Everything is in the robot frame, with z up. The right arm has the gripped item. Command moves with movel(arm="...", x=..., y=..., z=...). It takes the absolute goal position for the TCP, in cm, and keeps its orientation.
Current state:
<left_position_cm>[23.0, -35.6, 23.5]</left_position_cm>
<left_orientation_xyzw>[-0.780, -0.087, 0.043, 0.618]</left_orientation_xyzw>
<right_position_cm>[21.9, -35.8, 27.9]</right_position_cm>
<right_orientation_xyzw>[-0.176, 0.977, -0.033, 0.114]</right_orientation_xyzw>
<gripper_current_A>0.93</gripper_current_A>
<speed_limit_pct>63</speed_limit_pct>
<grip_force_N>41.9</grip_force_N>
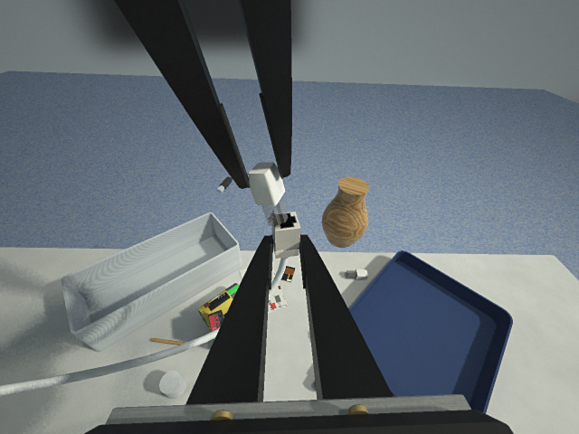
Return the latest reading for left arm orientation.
[-0.780, -0.087, 0.043, 0.618]
